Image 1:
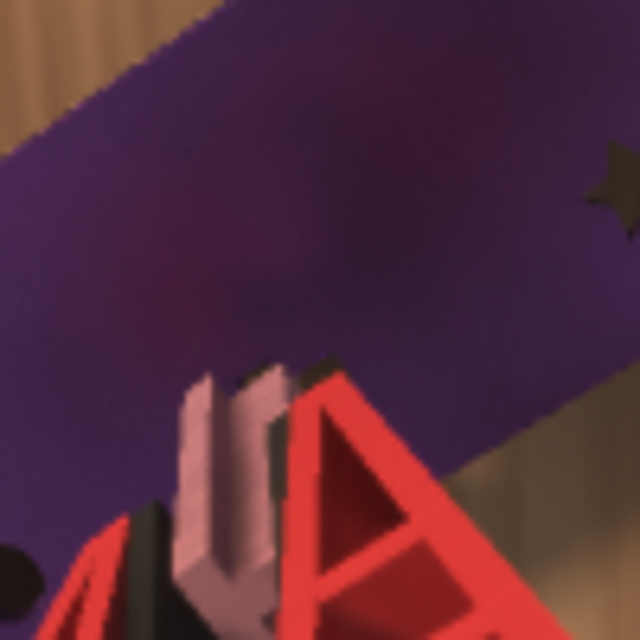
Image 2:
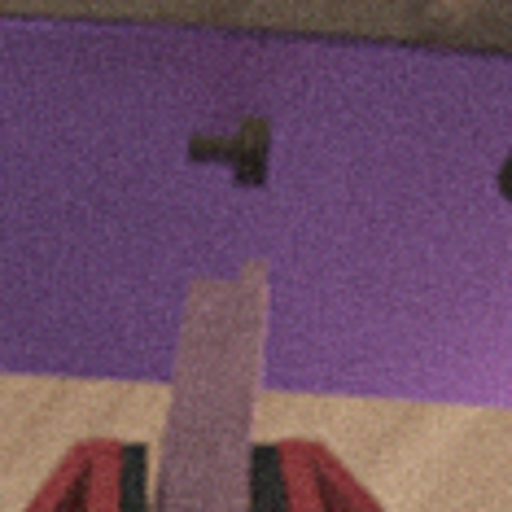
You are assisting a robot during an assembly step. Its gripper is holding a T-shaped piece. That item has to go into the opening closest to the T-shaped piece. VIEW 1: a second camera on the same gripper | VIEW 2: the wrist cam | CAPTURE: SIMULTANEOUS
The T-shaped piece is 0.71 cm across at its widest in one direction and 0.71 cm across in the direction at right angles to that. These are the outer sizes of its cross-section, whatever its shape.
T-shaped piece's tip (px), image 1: (252, 403)
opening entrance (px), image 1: (303, 394)
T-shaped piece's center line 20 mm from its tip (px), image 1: (256, 482)
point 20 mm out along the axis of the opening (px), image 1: (299, 472)
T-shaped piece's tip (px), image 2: (228, 291)
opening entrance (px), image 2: (228, 151)
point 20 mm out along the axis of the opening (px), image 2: (228, 250)
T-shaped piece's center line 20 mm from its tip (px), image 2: (211, 417)
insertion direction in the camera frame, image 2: [0.05, -0.64, 0.77]
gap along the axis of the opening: 18 mm
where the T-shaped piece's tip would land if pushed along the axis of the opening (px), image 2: (228, 201)
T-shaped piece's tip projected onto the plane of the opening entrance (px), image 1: (260, 341)

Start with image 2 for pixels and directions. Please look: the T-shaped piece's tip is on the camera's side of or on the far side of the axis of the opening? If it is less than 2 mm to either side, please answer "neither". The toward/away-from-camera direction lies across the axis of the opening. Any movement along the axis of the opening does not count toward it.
far side

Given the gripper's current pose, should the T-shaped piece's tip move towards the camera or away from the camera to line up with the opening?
towards

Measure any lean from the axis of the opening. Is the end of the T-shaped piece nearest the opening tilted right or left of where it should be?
right

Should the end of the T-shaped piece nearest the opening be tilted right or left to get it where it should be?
left

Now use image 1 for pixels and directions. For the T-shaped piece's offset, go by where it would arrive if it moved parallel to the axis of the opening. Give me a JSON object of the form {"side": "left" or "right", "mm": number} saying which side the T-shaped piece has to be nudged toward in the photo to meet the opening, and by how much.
{"side": "right", "mm": 4}

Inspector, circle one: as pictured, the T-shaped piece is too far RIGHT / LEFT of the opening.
Left
